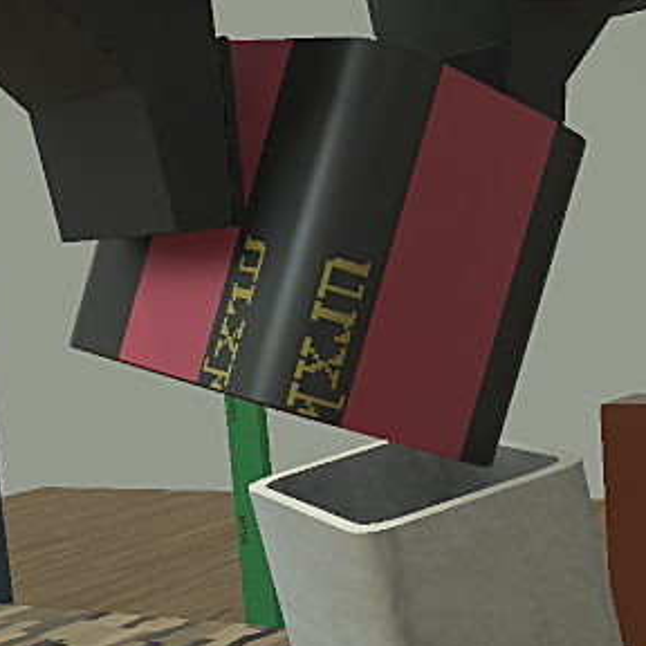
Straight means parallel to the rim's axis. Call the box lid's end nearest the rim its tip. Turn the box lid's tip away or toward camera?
away

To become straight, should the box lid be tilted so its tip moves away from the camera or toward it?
It should be tilted so its tip moves away from the camera.

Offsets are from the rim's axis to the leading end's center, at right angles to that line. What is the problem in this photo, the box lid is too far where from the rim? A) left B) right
A

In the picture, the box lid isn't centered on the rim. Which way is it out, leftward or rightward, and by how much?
Leftward, 10.7 mm

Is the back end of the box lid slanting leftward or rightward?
It slants rightward.

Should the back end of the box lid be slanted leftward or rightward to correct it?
It should be slanted leftward.
